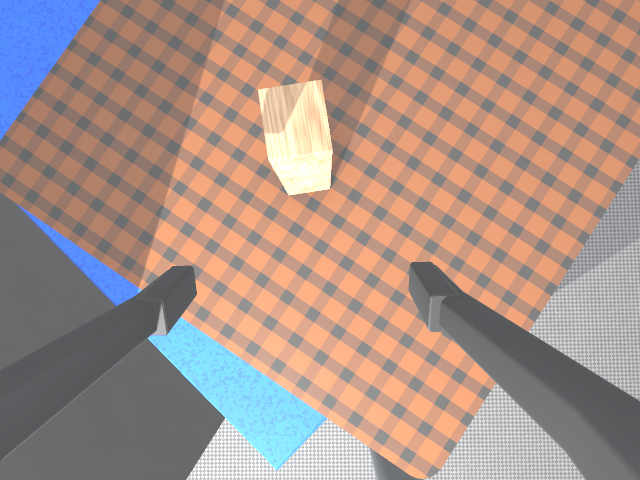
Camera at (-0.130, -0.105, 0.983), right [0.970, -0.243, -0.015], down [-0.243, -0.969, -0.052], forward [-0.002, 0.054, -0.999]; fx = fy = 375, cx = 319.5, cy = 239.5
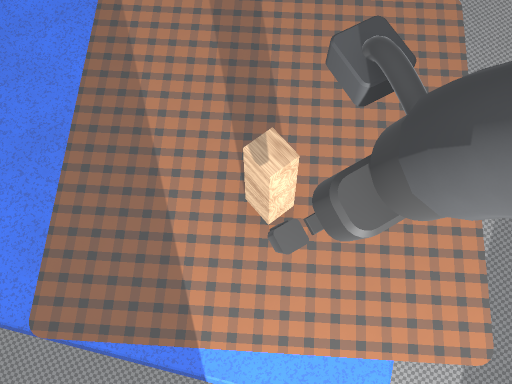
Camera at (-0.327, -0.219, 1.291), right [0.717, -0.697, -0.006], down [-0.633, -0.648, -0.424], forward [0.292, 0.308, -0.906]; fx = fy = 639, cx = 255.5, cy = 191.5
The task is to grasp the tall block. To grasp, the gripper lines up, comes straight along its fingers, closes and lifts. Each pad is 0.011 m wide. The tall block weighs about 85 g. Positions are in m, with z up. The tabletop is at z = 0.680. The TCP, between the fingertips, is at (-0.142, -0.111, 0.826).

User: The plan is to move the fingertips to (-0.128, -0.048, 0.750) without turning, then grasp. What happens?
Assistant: It's held firmly, and lifts cleanly.

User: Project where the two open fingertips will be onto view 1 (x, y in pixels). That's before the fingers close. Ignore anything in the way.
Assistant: (236, 171) and (377, 169)

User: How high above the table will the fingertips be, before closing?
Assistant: 0.070 m

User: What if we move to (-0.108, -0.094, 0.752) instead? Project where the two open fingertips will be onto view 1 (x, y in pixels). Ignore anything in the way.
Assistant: (283, 234) and (428, 232)

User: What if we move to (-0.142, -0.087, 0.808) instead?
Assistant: (197, 228) and (386, 225)
